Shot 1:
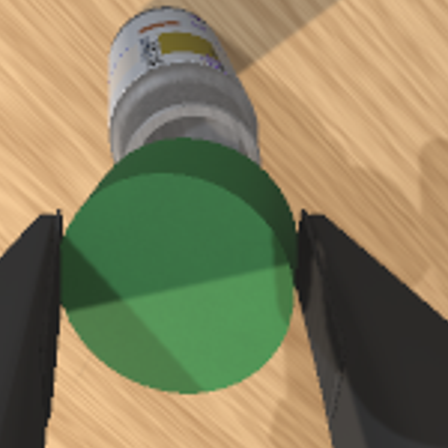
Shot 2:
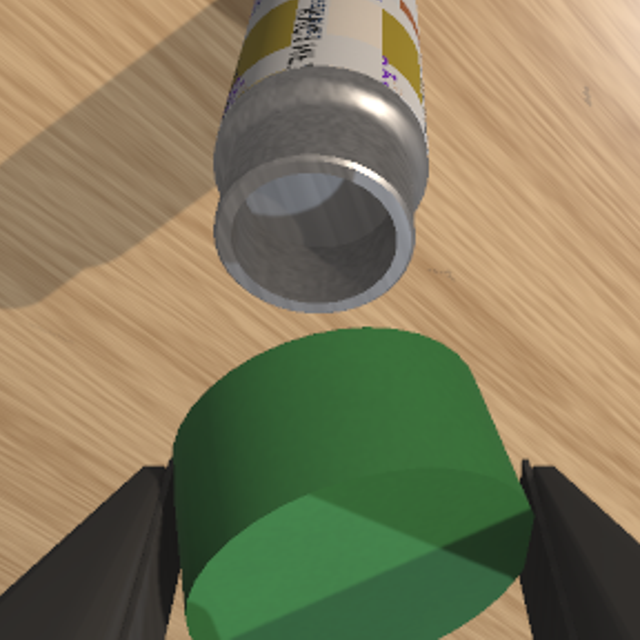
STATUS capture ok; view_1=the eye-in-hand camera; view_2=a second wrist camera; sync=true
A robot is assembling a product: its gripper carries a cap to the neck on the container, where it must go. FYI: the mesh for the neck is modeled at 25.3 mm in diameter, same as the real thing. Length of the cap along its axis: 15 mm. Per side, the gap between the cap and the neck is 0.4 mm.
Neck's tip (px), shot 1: (192, 169)
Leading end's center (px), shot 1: (190, 238)
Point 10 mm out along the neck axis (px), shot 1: (198, 193)
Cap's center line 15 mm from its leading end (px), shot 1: (171, 287)
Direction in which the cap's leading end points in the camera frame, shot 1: [0.23, -0.23, 0.94]
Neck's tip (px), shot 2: (313, 241)
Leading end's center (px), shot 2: (329, 435)
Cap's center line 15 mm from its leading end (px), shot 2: (367, 581)
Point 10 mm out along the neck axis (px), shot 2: (308, 296)
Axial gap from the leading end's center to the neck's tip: 28 mm
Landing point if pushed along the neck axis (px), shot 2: (340, 251)
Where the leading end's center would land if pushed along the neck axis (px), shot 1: (174, 161)

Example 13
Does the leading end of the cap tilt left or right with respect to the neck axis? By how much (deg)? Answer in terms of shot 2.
Left, 15 deg

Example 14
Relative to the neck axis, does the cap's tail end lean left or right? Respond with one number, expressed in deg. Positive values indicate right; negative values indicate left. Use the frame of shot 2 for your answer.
15

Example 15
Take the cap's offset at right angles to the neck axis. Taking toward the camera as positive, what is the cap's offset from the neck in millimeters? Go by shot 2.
-1 mm

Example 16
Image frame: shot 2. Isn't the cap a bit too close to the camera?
No

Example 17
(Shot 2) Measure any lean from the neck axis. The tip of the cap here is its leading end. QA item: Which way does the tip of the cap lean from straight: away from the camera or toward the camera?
The tip leans 3° toward the camera.

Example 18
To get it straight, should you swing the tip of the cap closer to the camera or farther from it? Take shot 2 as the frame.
farther
